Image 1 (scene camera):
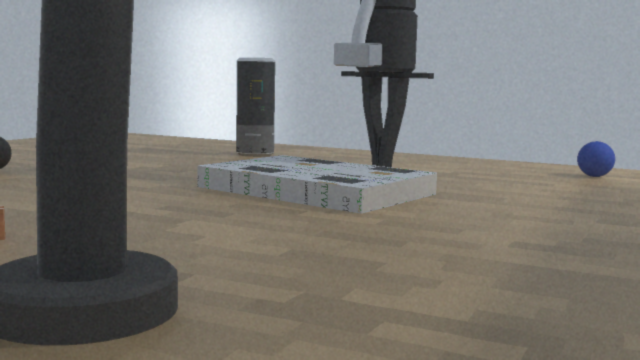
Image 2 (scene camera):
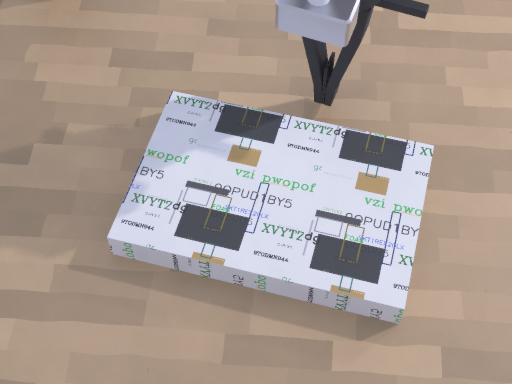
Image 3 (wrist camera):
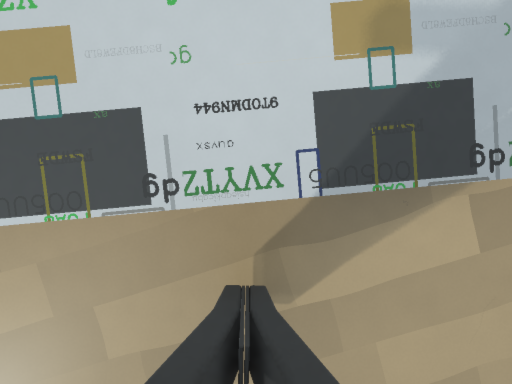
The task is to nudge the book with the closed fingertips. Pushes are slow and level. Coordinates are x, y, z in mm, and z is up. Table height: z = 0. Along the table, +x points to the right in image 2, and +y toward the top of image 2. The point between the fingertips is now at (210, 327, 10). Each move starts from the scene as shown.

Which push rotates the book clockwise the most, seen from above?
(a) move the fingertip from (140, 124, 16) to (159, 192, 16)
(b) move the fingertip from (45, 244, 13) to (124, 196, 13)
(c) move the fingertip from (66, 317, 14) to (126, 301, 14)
(c)
